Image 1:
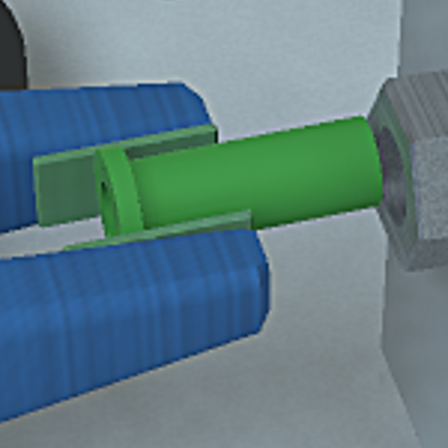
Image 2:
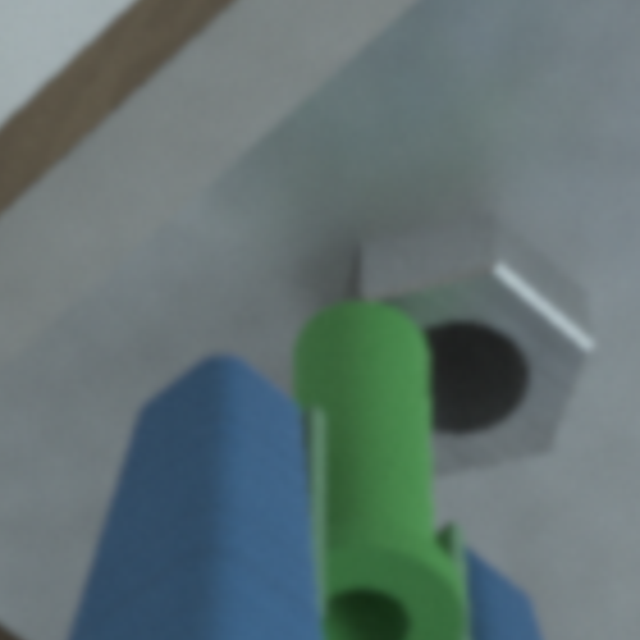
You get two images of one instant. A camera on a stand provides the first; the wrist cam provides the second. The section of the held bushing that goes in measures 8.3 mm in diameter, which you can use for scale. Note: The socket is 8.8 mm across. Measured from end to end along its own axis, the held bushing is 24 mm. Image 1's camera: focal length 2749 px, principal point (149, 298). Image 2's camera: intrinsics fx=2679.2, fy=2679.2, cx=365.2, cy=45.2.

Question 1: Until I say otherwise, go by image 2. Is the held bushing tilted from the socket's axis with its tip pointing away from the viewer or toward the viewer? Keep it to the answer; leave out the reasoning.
Toward

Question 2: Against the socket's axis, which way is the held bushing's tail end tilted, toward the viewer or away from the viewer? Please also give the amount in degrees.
Away, 2°

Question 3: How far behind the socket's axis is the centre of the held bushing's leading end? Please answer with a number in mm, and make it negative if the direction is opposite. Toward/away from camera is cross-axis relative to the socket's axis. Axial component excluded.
-2.3

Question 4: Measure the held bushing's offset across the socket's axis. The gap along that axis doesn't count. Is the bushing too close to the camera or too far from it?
Too close
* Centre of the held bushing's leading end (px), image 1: (368, 161)
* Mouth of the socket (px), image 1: (391, 177)
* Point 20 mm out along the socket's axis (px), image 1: (167, 212)
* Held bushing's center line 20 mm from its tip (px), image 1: (151, 203)
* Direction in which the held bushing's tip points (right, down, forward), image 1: [0.97, -0.20, 0.15]
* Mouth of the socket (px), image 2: (459, 378)
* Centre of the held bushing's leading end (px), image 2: (359, 354)
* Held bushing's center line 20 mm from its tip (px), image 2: (361, 576)
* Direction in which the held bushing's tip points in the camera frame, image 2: [-0.01, -0.52, 0.86]
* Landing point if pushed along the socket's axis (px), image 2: (359, 351)
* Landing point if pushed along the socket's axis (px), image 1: (371, 160)
